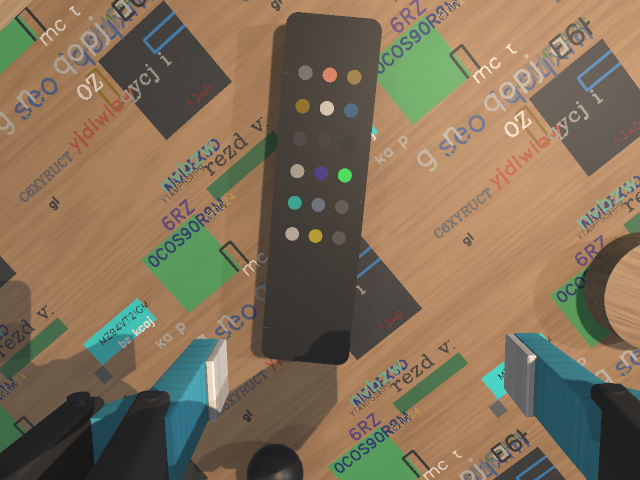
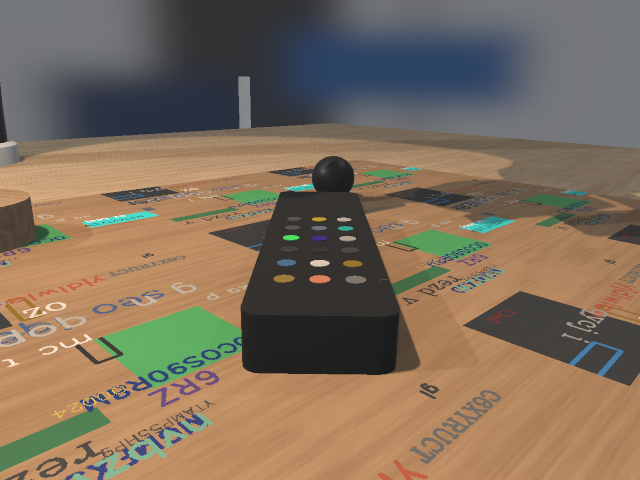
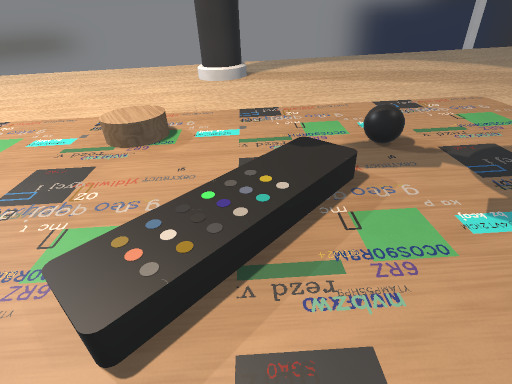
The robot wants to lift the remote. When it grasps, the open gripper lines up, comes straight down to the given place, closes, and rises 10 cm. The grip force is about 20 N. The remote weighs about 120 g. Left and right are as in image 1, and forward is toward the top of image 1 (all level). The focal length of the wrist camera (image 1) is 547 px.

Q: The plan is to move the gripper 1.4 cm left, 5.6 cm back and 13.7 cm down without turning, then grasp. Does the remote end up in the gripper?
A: No

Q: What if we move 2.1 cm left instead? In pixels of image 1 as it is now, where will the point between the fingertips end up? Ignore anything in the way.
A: (294, 363)

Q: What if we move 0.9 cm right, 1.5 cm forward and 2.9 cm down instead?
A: (386, 290)

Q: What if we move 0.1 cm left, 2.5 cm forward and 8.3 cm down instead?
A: (349, 237)

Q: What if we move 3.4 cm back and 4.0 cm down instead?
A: (356, 408)

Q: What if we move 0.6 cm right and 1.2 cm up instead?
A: (389, 379)

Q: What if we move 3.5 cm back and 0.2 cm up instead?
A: (364, 477)

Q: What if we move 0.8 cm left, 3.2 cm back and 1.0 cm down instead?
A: (336, 448)

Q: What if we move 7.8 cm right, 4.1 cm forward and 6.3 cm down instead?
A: (554, 203)
